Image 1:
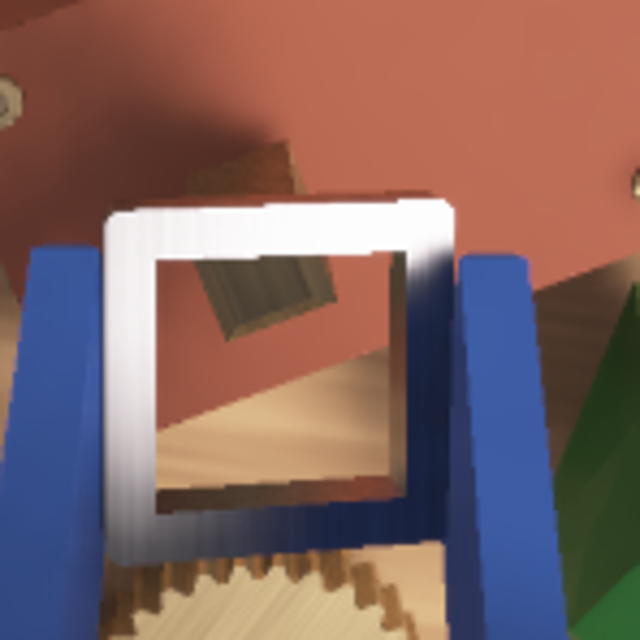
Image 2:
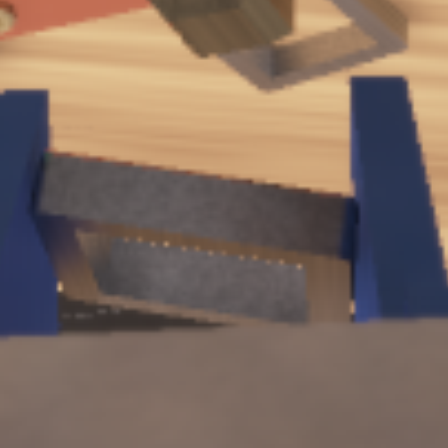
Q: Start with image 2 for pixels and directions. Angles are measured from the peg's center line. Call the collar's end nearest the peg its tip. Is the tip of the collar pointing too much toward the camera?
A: Yes

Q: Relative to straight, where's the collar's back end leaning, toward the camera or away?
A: It's leaning away from the camera.

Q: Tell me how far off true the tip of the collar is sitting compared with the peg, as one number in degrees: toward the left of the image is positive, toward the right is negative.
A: -8°

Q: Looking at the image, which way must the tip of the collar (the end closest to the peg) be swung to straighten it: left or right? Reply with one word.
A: left
